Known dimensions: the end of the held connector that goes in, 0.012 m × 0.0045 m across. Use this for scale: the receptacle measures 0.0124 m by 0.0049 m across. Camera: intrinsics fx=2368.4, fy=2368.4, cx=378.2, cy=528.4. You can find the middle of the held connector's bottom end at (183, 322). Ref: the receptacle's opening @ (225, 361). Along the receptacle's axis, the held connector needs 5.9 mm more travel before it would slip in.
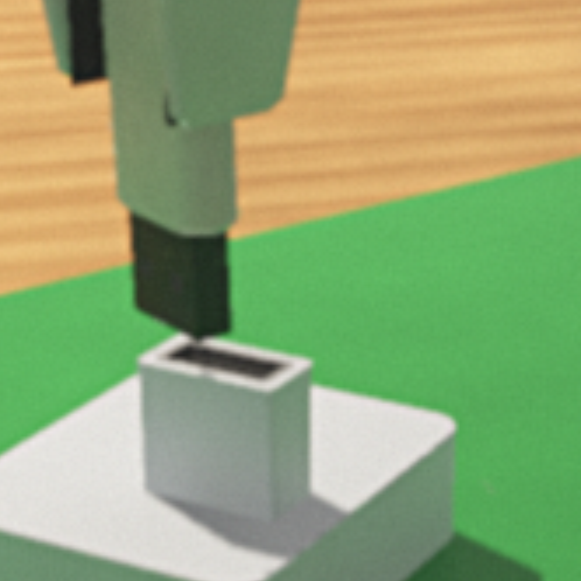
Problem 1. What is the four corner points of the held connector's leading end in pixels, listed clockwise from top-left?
(132, 310), (168, 300), (234, 333), (198, 344)
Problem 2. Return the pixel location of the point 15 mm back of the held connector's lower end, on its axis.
(175, 183)
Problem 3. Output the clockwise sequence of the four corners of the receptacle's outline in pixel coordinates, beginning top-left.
(163, 358), (187, 343), (287, 364), (263, 380)
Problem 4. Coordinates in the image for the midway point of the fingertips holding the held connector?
(168, 95)
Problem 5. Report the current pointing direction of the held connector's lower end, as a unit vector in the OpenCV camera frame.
[0.01, 0.89, 0.46]
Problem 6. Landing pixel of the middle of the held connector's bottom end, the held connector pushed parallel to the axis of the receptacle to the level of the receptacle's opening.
(184, 374)
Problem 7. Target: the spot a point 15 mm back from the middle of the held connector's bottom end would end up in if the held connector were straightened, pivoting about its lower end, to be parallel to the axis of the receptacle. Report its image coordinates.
(179, 182)
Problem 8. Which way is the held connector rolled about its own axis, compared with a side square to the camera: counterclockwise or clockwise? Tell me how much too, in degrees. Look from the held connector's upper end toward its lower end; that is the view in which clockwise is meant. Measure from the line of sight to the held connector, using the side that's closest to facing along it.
counterclockwise, 33°
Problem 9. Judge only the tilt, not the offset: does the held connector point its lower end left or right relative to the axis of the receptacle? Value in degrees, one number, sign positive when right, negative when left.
1
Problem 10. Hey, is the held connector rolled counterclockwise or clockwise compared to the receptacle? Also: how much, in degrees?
clockwise, 23°
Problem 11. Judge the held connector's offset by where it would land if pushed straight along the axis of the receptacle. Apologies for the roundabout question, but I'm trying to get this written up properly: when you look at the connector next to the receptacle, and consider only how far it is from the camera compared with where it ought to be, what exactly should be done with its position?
Move it farther from the camera
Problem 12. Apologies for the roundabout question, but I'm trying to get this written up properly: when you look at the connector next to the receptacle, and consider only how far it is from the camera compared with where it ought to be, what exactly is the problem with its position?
It's too close to the camera
